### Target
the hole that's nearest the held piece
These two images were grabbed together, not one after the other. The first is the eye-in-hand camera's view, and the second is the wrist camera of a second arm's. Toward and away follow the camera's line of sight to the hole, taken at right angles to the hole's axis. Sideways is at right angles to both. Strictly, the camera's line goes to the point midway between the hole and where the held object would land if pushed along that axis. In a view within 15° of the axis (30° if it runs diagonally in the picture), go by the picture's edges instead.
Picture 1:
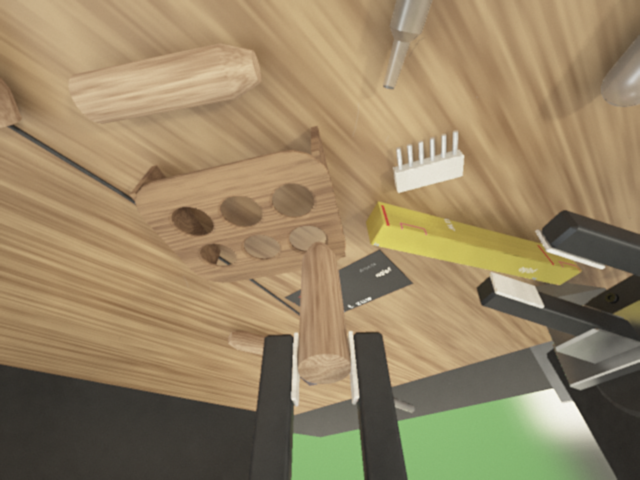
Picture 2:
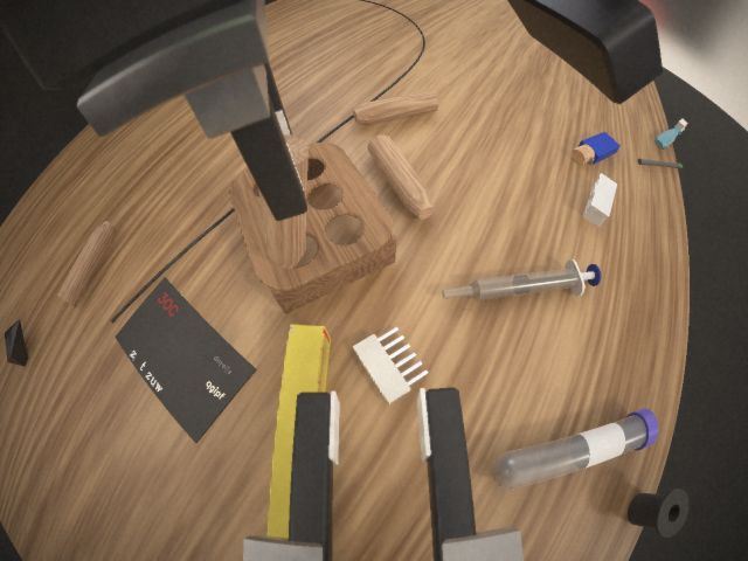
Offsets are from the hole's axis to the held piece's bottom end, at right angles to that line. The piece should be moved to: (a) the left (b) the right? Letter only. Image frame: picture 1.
a
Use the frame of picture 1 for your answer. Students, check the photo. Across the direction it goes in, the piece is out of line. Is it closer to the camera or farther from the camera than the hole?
Farther
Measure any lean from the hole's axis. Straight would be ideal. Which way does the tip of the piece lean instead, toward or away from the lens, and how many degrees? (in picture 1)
Away from the lens, 11°
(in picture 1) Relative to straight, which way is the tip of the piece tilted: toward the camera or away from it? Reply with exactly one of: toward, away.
away
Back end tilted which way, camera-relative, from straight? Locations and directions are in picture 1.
Toward the camera.
